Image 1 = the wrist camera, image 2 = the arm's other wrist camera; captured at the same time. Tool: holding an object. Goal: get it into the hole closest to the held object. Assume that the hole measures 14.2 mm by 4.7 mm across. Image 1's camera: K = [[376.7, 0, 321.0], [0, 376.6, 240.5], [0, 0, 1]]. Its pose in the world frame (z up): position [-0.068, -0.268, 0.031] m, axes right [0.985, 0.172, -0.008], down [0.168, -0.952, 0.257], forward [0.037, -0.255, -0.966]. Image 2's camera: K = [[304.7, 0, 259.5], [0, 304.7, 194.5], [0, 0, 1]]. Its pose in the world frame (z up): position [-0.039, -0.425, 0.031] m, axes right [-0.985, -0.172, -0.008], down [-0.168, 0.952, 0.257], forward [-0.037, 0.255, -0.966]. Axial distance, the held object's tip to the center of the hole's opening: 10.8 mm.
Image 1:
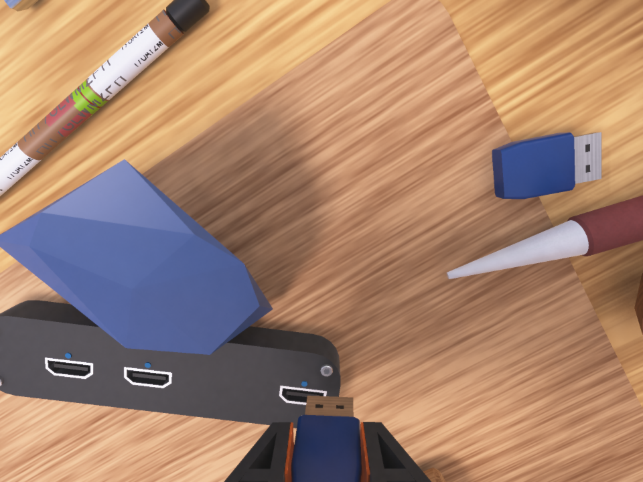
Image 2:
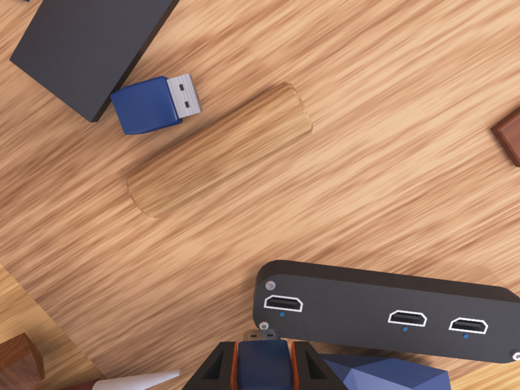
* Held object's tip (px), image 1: [330, 401]
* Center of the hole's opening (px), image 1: [302, 396]
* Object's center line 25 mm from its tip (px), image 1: [326, 478]
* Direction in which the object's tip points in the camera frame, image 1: [0.06, -0.36, 0.93]
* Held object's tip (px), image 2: [261, 334]
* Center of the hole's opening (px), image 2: [283, 303]
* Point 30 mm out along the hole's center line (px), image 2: [290, 359]
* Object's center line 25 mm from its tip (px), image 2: [265, 383]
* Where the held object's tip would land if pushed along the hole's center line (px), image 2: [261, 316]
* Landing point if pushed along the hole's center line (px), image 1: [329, 380]

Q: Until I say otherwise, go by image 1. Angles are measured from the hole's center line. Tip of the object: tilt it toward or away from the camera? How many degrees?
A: Away, 6°

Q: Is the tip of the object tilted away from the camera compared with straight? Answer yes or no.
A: no

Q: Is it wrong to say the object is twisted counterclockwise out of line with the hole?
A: No

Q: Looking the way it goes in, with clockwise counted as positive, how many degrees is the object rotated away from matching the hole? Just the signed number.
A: -8

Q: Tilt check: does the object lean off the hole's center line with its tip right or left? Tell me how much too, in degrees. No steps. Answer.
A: Right, 3°

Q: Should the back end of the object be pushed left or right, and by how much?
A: Right, 3°

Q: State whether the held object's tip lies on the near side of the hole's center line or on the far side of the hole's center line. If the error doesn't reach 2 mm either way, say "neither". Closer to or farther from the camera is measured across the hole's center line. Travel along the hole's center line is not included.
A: Near side

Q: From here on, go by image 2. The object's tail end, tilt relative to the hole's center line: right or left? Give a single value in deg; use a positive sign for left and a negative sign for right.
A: -4

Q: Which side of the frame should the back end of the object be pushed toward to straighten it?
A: Left

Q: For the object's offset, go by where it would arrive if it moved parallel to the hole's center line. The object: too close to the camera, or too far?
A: Too far

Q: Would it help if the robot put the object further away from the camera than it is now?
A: No
